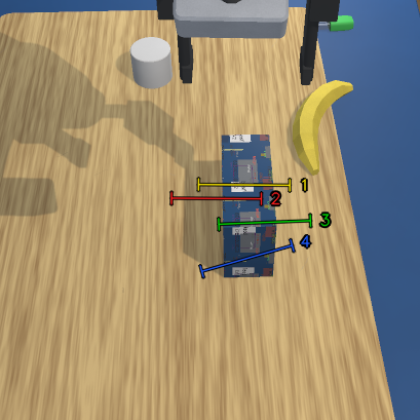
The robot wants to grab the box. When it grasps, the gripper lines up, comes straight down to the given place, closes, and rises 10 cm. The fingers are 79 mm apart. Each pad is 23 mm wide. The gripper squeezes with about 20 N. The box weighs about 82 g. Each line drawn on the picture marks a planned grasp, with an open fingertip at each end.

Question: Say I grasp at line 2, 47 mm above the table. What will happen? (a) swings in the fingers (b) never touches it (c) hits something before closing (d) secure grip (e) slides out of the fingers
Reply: c
